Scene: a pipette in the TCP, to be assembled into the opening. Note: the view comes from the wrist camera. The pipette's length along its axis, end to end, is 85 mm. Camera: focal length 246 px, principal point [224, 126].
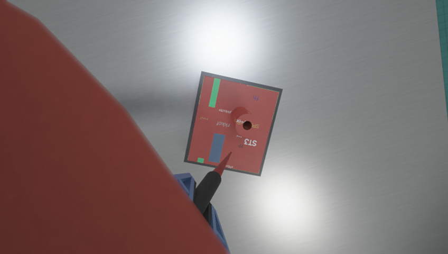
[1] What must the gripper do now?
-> Swing the pipette's tail end 15° to the right, pivoting on its tip. Shift the pipette 12 mm to the right and 18 mm toward the top of the picture. Then guide it straight in.

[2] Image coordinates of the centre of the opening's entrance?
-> [247, 125]

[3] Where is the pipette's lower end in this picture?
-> [230, 152]

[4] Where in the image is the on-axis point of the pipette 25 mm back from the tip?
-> [222, 164]

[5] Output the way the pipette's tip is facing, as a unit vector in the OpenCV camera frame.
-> [0.22, -0.19, 0.96]

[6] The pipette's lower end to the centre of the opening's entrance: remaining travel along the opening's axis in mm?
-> Can't tell exactly when looking along the axis: roughly 0 to 18 mm. A look from the side would help.

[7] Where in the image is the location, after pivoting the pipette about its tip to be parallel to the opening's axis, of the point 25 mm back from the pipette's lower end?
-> [233, 164]

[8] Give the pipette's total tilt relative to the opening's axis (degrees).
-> 15
